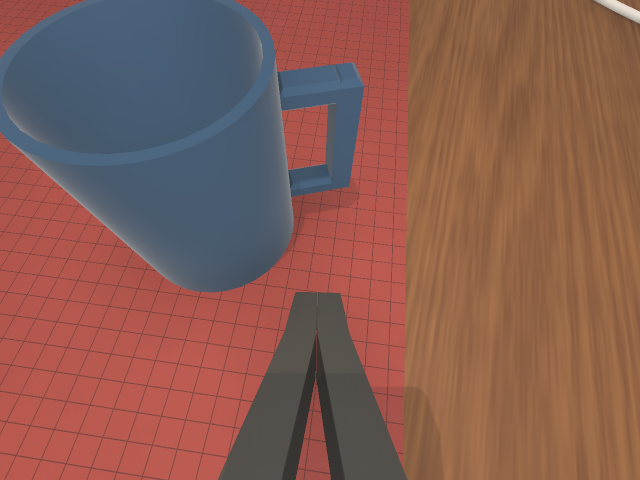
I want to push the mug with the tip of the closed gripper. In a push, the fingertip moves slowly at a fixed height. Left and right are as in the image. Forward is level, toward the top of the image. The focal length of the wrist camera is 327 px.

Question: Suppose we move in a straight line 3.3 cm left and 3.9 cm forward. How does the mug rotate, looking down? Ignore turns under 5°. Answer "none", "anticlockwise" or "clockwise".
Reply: none

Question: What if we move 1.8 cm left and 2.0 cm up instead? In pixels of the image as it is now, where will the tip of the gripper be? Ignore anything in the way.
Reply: (268, 300)
